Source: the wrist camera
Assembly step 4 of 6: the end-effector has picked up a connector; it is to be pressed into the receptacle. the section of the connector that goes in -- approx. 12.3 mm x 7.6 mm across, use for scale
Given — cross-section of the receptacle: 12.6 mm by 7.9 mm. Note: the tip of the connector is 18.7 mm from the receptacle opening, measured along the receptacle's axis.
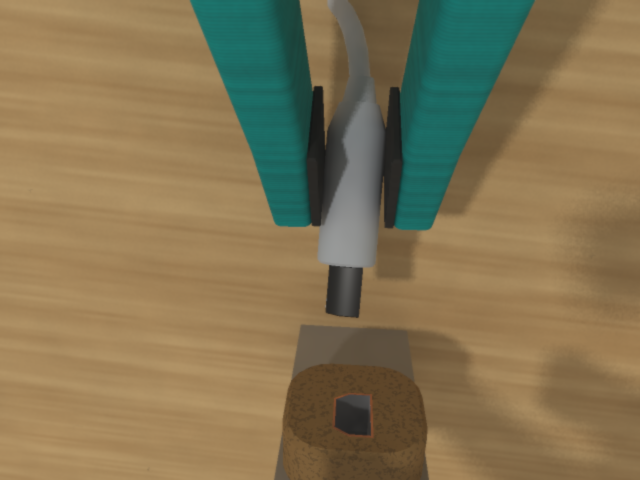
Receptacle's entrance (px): (352, 413)
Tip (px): (342, 310)
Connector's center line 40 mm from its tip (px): (356, 138)
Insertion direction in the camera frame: [-0.02, 0.91, 0.42]
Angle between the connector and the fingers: 50.7°
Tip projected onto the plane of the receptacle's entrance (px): (338, 374)

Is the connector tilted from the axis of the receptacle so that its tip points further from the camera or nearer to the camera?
Nearer

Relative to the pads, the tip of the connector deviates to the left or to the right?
Left

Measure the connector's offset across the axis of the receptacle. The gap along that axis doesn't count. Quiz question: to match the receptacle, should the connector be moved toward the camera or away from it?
Toward it

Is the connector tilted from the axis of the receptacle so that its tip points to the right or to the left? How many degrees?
Left, 1.6°
